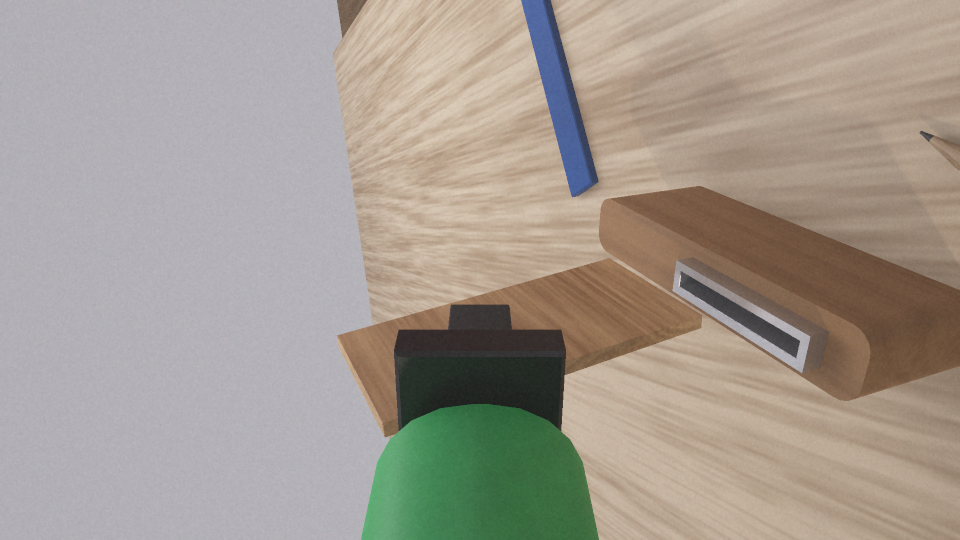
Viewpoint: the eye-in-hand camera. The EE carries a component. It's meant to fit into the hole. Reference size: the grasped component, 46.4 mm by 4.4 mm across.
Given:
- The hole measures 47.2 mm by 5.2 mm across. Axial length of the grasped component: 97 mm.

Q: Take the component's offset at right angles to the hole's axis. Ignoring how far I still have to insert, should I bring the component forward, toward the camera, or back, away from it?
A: I should bring it forward.
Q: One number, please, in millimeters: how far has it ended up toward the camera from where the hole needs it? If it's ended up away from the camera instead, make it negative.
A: -24 mm
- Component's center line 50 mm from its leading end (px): (512, 333)
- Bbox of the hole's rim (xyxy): [679, 271, 799, 358]
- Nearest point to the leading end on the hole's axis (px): (709, 316)
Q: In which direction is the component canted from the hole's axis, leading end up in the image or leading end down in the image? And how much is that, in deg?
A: Up, 5.0°
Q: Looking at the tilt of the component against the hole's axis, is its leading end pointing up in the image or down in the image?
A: Up
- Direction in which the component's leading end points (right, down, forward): [0.91, -0.24, 0.34]
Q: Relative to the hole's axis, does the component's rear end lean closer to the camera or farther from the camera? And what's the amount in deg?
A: Farther, 1.2°
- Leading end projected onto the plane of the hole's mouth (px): (673, 285)
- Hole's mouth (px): (732, 310)
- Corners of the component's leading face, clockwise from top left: (609, 257), (702, 314), (701, 327), (609, 269)
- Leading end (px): (651, 289)
